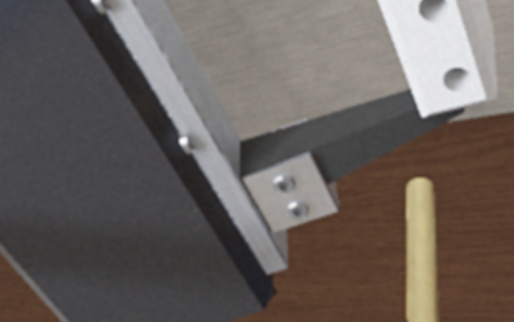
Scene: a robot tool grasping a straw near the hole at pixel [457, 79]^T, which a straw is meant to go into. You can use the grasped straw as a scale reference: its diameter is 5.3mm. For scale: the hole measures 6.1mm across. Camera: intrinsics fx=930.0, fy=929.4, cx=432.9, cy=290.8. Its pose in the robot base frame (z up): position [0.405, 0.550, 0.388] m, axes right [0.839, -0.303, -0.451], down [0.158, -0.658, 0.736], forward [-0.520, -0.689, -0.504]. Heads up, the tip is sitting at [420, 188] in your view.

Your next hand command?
Shift the straw 7 mm right and 10 mm to the near side. Then slide it straight in.

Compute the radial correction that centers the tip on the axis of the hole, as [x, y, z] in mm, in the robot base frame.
[9.0, 7.6, -4.7]

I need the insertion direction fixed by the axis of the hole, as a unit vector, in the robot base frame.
[-0.47, 0.00, -0.88]

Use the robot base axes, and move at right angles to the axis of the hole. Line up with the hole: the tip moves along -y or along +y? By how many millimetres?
+y, 8 mm

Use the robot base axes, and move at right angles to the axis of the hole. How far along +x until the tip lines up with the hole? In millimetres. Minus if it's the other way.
+9

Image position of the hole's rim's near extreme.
[457, 66]

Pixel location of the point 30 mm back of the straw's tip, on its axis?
[423, 301]

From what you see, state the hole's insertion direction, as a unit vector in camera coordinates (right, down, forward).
[0.01, -0.72, 0.69]

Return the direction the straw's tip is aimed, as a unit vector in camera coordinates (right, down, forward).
[-0.03, -0.74, 0.68]

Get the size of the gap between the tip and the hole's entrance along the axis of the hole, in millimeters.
22 mm

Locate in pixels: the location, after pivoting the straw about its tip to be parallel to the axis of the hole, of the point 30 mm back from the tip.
[417, 299]

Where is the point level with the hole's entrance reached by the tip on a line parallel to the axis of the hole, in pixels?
[421, 120]

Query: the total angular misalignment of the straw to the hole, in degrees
2 degrees
